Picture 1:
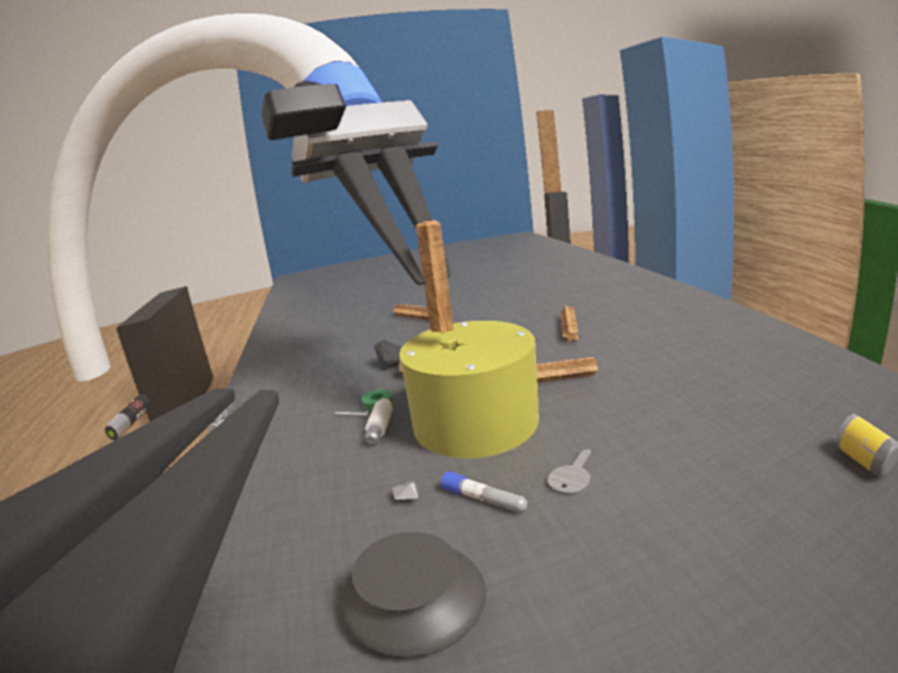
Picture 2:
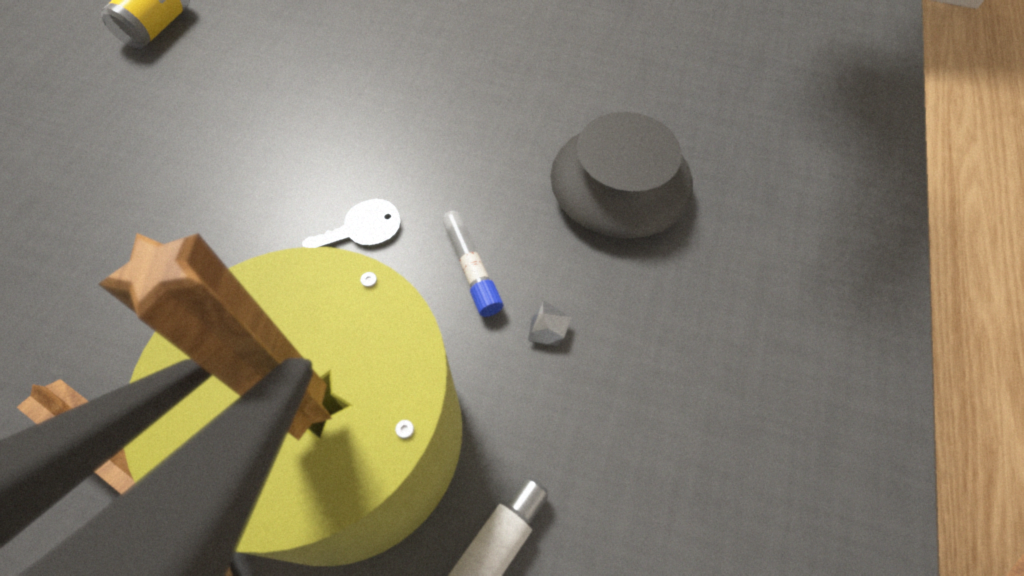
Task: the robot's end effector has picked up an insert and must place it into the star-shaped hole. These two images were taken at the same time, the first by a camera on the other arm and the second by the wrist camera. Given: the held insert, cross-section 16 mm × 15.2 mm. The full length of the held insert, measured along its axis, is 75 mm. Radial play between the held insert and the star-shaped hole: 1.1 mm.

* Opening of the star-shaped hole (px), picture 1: [450, 345]
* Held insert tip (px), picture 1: [442, 330]
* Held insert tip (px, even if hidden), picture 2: [305, 410]
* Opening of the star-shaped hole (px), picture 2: [312, 405]
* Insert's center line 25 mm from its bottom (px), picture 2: [271, 378]
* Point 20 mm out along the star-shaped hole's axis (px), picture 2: [289, 381]
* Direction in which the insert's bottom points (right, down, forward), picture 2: [0.00, 0.48, 0.88]
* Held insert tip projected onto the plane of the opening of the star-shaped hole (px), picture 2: [317, 421]
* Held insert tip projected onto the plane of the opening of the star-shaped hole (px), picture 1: [444, 344]
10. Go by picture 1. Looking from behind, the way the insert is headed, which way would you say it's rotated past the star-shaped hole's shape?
Clockwise.
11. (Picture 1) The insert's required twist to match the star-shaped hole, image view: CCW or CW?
CCW
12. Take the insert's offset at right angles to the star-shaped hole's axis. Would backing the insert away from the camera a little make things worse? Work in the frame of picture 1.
Yes
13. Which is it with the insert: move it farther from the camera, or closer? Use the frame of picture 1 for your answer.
Move it closer to the camera, 3.1 mm.
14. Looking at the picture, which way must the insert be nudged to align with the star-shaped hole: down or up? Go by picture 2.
Up
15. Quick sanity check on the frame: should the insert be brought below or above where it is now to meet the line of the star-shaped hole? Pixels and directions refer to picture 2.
Above
